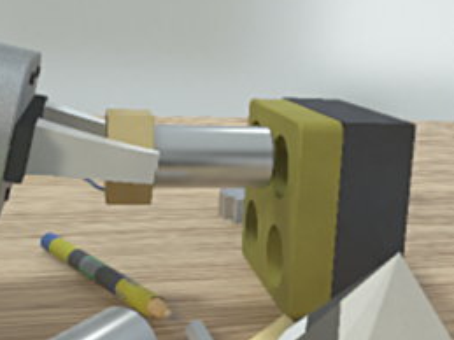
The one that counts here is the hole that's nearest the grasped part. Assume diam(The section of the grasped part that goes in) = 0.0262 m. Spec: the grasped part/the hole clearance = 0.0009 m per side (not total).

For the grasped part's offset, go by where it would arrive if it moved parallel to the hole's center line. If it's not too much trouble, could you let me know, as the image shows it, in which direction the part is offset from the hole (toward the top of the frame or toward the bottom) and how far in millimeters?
Toward the top of the frame, 4 mm
